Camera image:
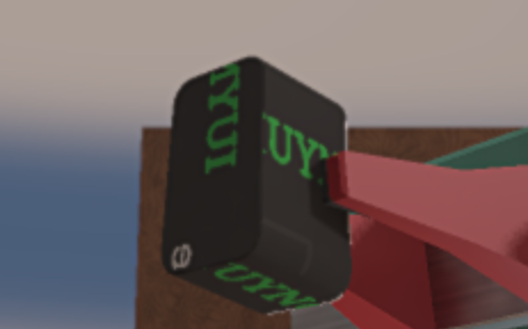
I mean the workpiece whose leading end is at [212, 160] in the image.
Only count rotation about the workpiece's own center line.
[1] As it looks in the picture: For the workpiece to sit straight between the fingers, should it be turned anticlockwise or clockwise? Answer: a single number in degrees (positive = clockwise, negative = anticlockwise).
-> 0
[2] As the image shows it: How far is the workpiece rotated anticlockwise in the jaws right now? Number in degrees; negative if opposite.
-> 0
